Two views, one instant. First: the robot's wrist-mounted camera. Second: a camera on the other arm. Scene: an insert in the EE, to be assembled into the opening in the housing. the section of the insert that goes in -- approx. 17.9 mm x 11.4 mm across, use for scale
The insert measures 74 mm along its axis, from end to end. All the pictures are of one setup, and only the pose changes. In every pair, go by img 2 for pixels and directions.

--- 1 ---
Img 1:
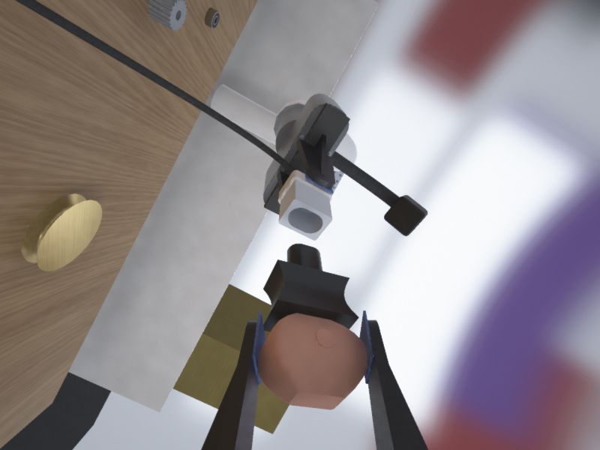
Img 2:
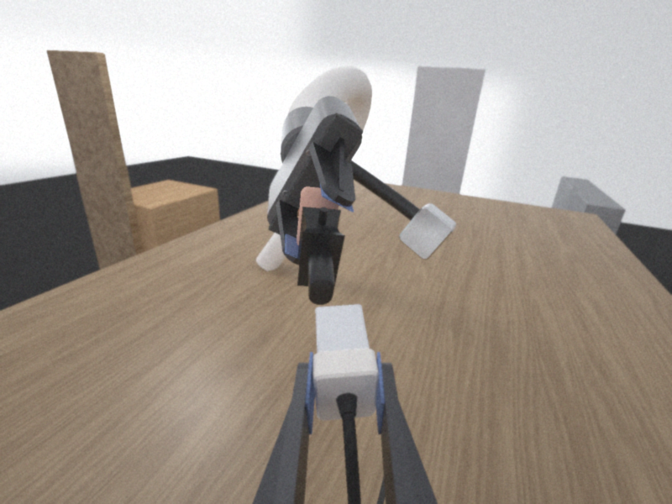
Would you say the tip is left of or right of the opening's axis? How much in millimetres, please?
left, 6.3 mm
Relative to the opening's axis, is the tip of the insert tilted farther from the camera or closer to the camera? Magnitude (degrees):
farther, 4 degrees
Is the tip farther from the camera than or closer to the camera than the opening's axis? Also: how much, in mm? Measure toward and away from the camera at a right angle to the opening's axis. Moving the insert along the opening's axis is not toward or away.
closer, 2.8 mm
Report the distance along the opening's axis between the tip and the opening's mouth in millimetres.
19.0 mm

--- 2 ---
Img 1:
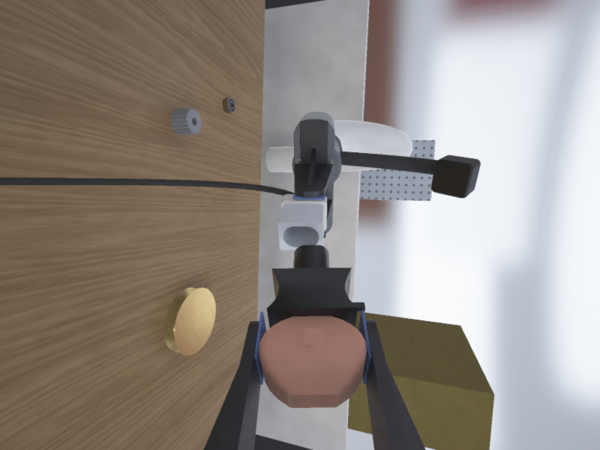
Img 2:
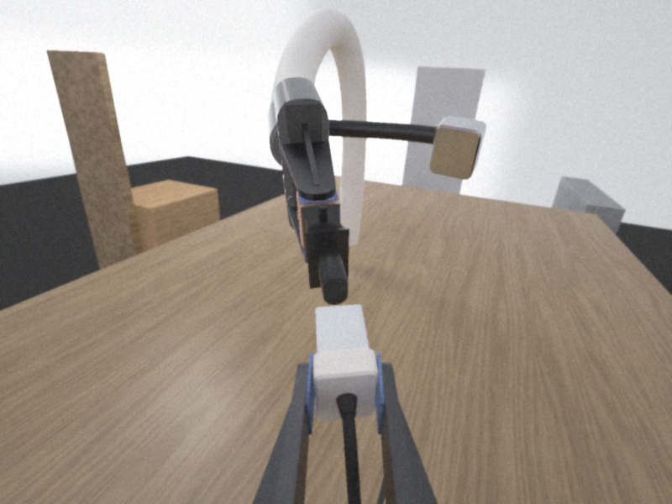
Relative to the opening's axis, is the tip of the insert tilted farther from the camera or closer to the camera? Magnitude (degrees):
farther, 4 degrees
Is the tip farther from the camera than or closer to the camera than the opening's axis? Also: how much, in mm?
closer, 6.6 mm
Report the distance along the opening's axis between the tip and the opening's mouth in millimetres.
14.5 mm

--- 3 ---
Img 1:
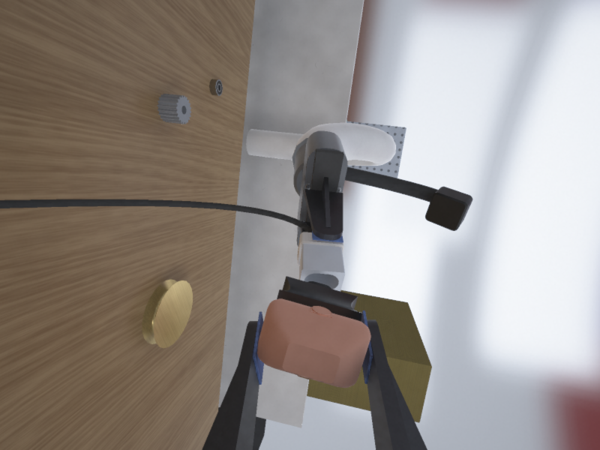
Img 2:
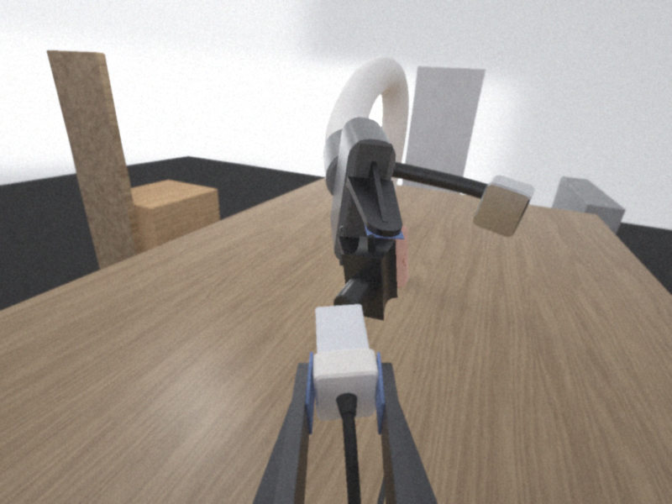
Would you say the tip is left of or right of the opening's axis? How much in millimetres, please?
right, 3.4 mm
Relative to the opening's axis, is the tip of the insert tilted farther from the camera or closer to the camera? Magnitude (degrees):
closer, 11 degrees
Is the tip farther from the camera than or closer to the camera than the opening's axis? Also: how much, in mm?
farther, 3.4 mm
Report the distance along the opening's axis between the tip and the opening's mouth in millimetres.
11.3 mm

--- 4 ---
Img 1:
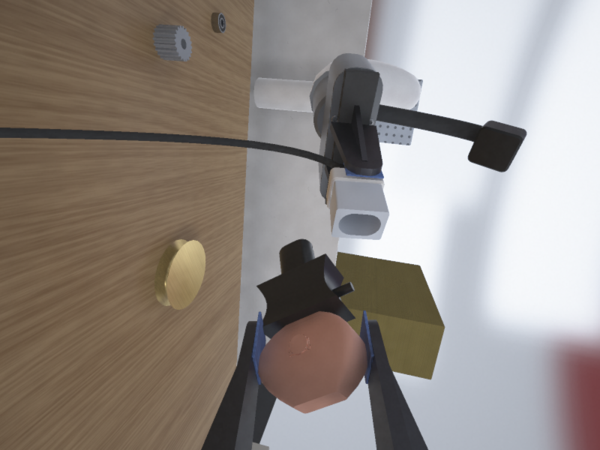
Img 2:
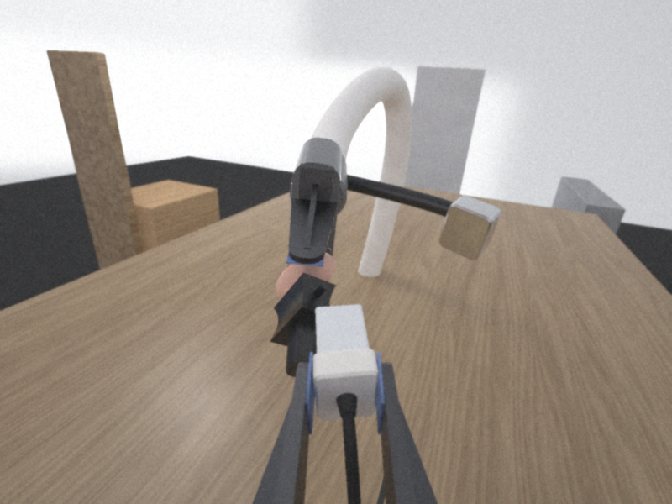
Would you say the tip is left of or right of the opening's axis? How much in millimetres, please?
left, 17.7 mm
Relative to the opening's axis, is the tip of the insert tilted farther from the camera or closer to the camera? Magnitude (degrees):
farther, 9 degrees
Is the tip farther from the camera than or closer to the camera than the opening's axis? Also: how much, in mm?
farther, 30.0 mm
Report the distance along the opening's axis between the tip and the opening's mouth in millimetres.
1.7 mm

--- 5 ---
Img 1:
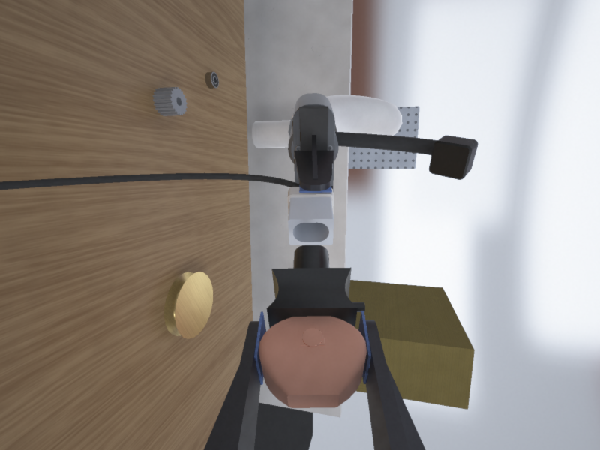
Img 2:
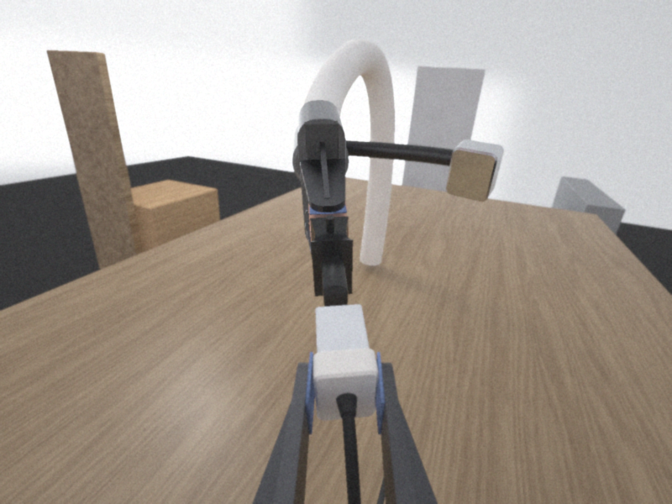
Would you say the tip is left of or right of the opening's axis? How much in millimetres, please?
0.0 mm
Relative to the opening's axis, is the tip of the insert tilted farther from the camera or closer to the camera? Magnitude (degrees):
0 degrees
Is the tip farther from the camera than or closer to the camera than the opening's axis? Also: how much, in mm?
0.0 mm
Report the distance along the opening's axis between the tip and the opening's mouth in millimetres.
17.0 mm

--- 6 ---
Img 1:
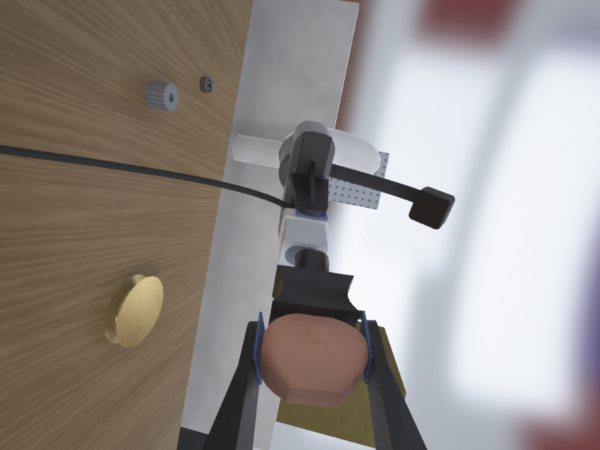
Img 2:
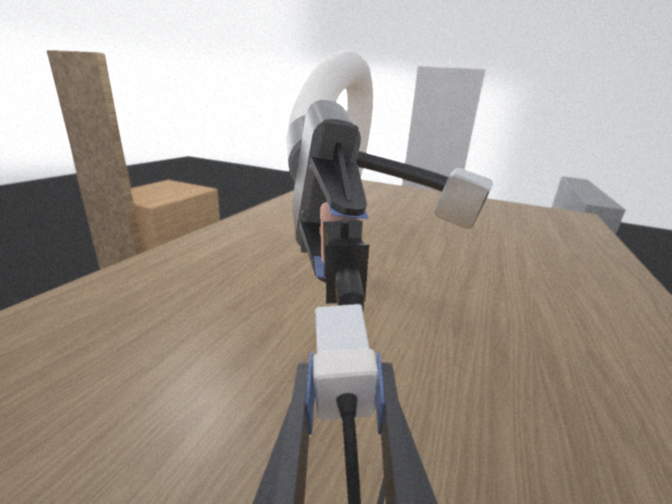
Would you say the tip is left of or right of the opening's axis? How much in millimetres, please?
right, 6.4 mm
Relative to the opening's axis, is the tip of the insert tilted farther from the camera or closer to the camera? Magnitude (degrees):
closer, 1 degree
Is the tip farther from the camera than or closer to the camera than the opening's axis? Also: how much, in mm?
closer, 3.0 mm
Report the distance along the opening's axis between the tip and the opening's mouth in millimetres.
7.8 mm
